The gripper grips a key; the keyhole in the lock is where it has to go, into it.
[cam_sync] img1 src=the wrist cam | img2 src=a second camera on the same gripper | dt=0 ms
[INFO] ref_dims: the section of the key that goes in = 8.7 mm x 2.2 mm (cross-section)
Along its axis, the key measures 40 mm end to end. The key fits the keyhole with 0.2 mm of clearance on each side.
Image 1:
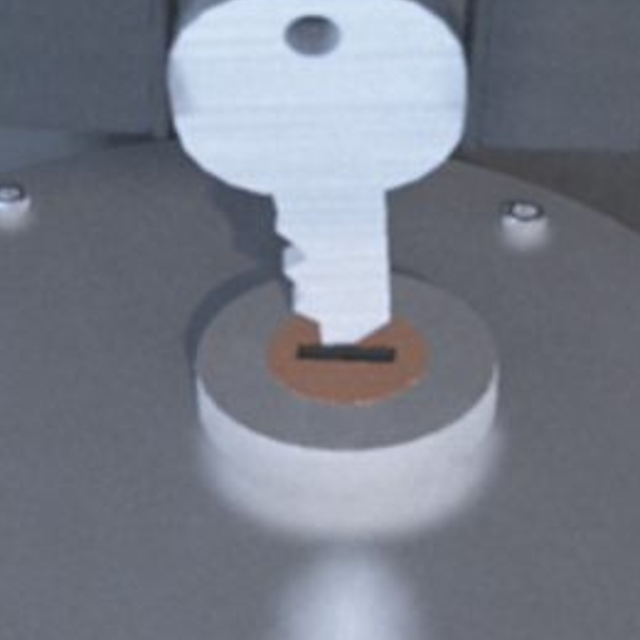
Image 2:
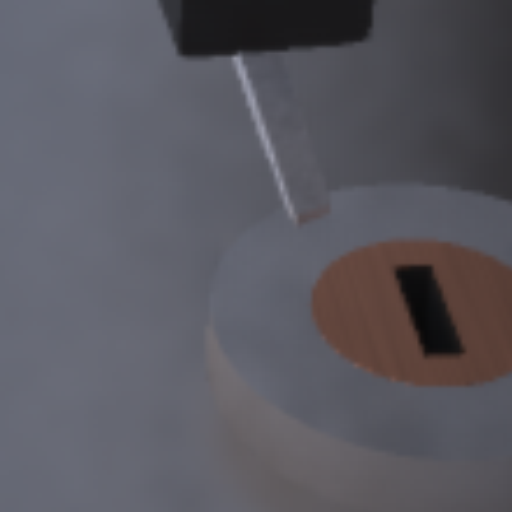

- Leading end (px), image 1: [338, 331]
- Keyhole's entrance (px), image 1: [346, 353]
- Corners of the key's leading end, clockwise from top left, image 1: [323, 321], [353, 320], [354, 342], [323, 343]
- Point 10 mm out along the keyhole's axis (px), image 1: [344, 261]
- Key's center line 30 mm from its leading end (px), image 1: [318, 82]
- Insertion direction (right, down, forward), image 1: [0.03, 0.86, 0.50]
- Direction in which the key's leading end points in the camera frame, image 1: [0.06, 0.66, 0.74]
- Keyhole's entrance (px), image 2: [428, 310]
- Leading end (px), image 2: [307, 208]
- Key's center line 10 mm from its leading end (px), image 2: [262, 76]
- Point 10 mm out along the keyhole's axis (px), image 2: [440, 177]
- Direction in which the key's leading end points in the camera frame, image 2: [0.29, 0.84, 0.46]
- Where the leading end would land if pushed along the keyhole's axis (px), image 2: [300, 319]
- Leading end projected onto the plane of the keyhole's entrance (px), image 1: [339, 409]
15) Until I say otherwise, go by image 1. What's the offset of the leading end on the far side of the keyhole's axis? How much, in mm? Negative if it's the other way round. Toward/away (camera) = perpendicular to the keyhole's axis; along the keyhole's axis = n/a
-8.1
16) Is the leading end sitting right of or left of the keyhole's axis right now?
Left
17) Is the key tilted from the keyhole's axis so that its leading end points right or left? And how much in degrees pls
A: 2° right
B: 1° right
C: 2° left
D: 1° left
A
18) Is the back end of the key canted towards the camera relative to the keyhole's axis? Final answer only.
Yes
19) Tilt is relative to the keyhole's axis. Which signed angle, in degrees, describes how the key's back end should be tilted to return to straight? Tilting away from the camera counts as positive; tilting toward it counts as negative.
+18°
